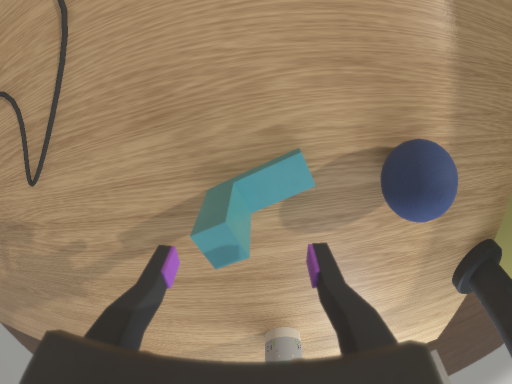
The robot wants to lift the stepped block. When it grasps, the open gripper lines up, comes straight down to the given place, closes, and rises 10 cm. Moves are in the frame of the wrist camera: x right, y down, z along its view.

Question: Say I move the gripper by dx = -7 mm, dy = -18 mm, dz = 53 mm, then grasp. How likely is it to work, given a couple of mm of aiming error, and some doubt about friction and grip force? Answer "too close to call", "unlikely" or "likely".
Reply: likely

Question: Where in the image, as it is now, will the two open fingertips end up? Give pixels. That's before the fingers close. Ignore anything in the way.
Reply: (191, 209) and (281, 207)

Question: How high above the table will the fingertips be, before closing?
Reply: 33 mm
